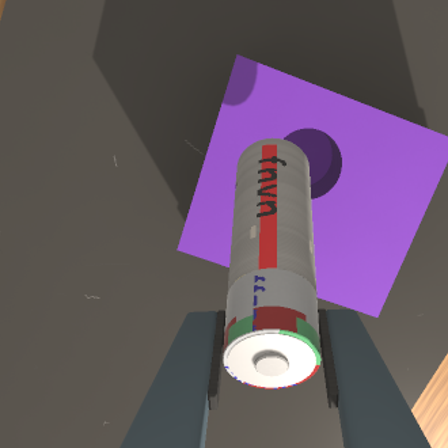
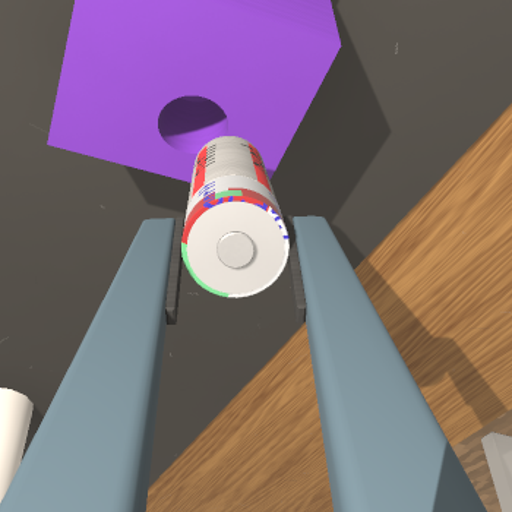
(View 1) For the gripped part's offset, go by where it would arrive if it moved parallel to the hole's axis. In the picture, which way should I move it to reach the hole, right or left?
right

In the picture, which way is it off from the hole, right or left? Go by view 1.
left

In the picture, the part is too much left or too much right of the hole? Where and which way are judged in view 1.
Too much left

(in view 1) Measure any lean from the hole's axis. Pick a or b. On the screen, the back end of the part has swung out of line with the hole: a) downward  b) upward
a

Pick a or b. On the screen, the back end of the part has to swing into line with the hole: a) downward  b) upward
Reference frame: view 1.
b

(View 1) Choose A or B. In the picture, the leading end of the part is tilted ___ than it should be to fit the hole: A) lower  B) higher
B

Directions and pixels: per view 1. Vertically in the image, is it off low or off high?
High

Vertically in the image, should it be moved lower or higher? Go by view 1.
Lower

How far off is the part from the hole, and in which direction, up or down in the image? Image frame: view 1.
1 mm up
